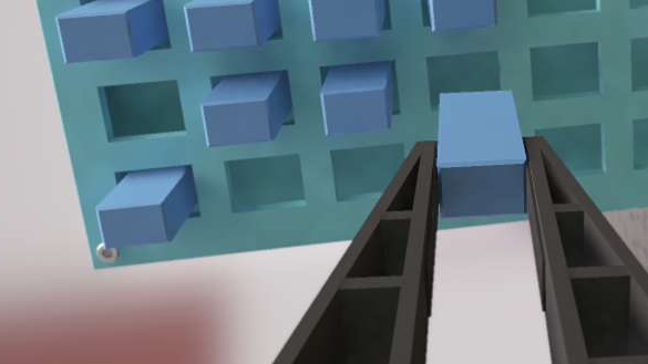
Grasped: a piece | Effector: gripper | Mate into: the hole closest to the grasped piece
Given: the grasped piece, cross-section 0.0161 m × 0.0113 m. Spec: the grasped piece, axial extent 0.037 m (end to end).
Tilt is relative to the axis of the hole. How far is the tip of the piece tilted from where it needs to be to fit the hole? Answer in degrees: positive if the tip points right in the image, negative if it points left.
+3°

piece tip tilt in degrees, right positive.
3

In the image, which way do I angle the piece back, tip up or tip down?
Tip down

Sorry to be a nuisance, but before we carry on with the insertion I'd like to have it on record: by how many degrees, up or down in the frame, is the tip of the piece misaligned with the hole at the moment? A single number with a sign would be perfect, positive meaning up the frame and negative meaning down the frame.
+5°

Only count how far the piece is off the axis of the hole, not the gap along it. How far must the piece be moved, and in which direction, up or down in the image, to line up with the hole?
1.9 mm down

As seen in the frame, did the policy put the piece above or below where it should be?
Above

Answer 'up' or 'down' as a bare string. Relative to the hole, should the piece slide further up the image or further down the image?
down

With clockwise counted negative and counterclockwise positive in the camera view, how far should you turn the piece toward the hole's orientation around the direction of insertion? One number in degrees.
+2°
